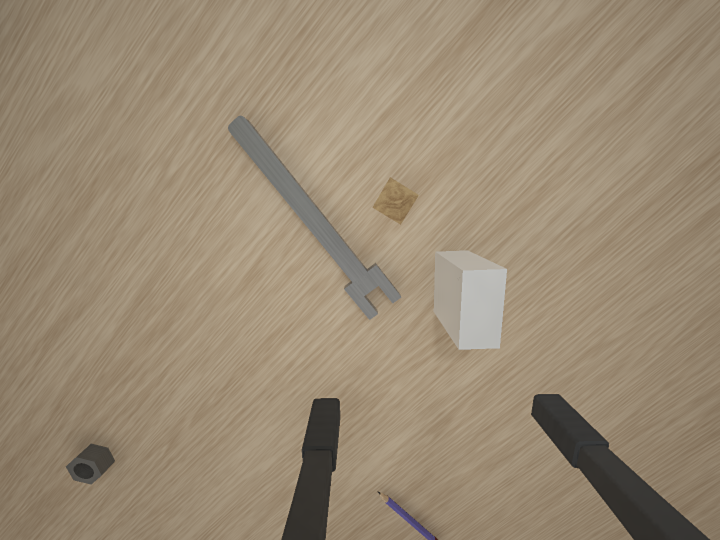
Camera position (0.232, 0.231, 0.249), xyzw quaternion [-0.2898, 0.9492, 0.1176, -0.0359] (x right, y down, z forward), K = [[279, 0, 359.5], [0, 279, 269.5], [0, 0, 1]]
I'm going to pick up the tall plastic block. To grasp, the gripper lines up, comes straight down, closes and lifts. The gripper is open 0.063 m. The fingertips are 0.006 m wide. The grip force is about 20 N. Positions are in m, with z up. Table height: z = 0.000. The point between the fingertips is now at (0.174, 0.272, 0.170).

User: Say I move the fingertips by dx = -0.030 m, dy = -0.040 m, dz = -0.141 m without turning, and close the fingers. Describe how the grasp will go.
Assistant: It's held firmly, and lifts cleanly.

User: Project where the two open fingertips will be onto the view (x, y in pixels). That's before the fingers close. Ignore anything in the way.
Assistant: (411, 264) and (489, 262)
